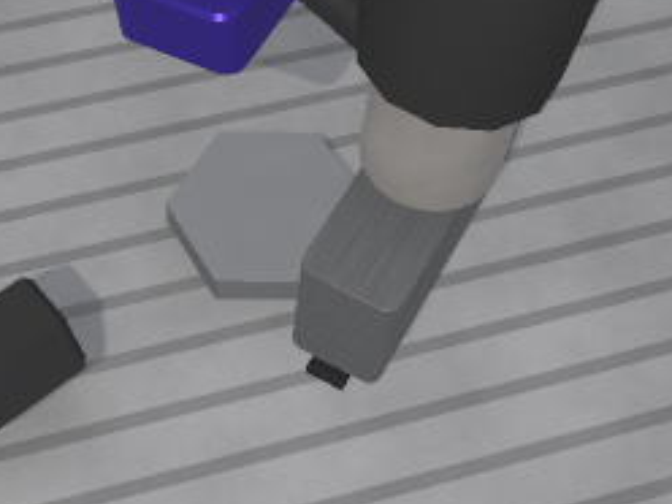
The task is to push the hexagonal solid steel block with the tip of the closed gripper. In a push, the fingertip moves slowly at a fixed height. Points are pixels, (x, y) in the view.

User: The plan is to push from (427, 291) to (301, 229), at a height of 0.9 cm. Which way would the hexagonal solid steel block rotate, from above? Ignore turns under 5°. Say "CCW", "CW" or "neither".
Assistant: neither
